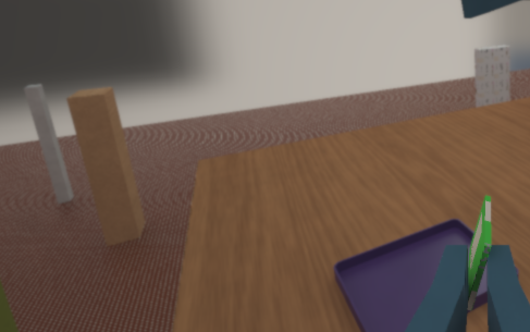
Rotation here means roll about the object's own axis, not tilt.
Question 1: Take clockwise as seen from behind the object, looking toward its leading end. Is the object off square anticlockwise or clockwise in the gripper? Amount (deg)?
clockwise, 16°
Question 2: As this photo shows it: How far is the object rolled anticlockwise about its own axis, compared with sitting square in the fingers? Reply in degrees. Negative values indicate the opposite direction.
-16
